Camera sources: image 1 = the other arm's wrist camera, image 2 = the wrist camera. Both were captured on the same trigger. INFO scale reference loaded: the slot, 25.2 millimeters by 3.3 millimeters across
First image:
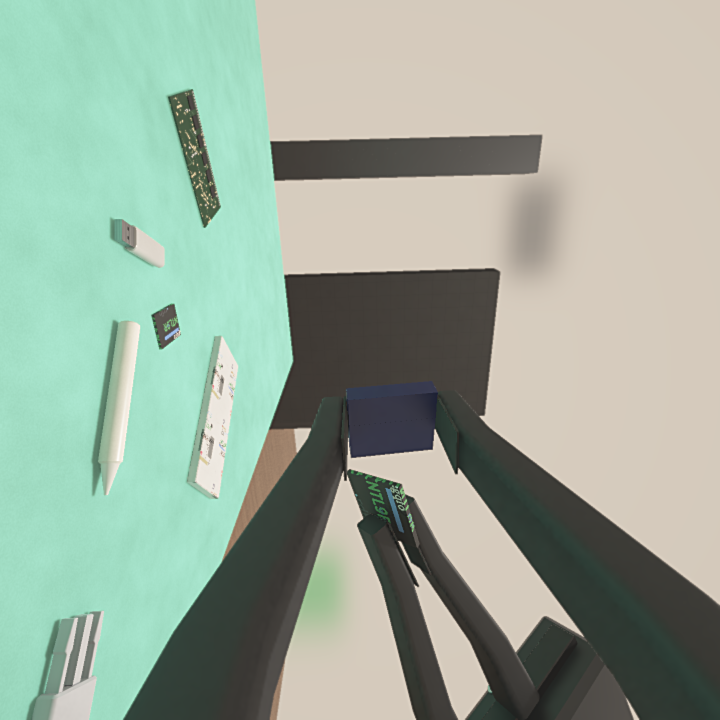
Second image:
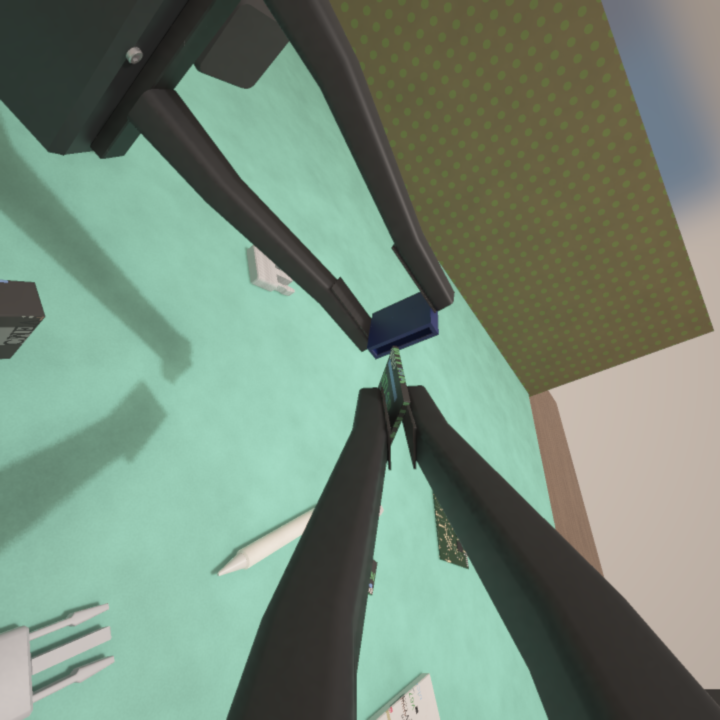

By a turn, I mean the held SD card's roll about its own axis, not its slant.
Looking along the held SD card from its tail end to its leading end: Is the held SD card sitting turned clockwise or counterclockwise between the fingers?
clockwise
